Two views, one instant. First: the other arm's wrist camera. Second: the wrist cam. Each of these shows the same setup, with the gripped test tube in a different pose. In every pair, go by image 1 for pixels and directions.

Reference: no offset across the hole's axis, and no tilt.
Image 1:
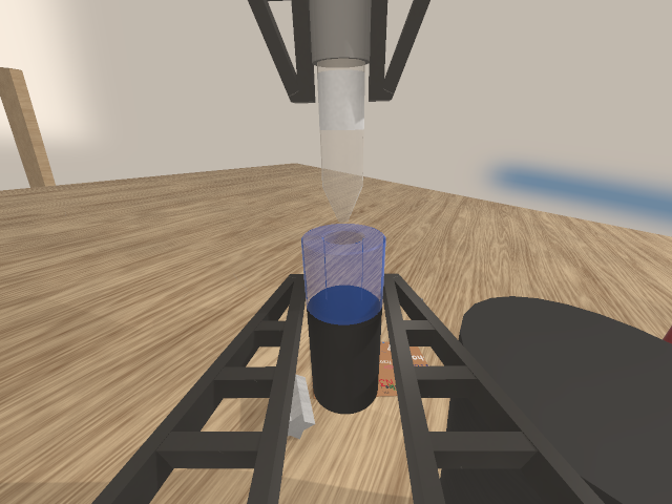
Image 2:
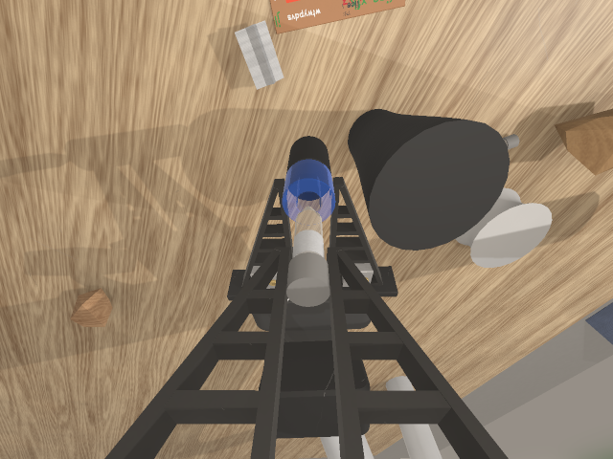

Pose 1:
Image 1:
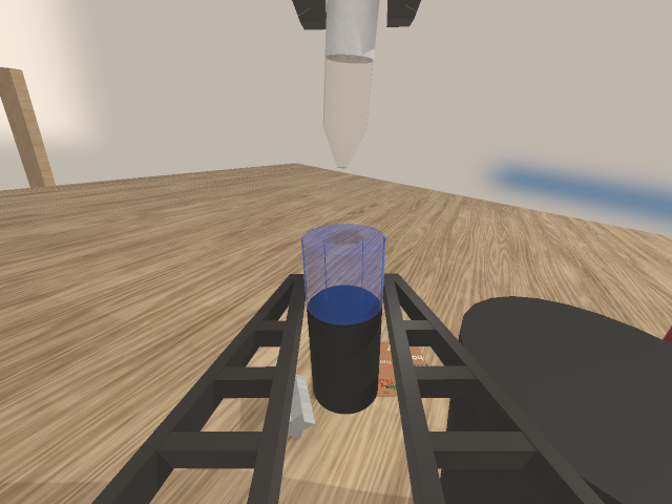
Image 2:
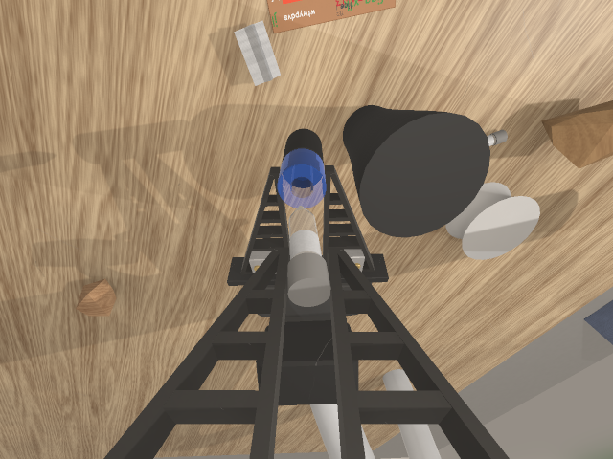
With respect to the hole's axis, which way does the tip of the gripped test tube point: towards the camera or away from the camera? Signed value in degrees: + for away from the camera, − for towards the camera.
1

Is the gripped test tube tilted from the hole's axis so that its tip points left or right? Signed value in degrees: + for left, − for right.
5

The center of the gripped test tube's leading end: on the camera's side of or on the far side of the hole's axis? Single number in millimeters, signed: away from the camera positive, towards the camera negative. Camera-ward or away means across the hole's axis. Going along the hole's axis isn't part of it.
0.0

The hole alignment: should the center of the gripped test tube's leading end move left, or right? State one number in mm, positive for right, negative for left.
0.0
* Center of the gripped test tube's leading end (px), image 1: (342, 167)
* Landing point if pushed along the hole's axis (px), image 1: (343, 236)
